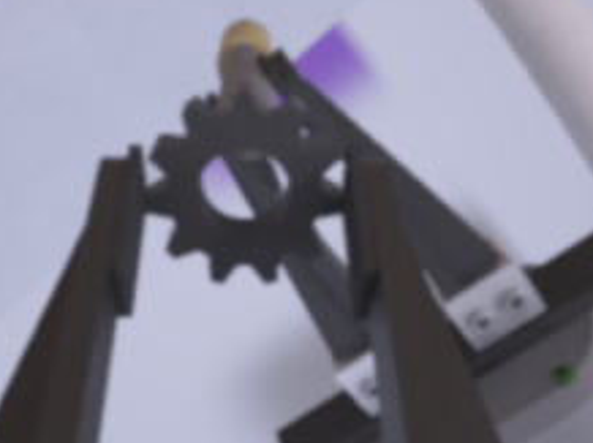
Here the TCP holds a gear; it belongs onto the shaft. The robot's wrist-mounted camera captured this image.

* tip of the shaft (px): (245, 128)
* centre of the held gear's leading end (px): (244, 177)
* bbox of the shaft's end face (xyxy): [212, 95, 279, 160]
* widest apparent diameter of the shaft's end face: 67 px
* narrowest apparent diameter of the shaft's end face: 65 px
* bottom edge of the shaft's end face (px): (245, 160)
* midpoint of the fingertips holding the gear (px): (244, 171)
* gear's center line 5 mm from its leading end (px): (244, 188)
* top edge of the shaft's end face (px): (245, 95)
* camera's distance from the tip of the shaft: 10.9 cm
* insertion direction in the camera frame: [0.00, -0.33, 0.94]
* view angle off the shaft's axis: 13°
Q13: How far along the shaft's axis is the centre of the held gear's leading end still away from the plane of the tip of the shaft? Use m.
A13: Hard to tell from nearly end-on: probably 0.0050 to 0.0170 m. A look from the side would help.
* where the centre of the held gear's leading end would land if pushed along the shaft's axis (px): (244, 161)
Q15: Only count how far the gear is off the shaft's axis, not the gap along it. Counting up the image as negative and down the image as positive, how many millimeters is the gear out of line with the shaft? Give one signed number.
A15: +4.8 mm
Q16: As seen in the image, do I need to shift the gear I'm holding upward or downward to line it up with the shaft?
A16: upward
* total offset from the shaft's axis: 0.0048 m
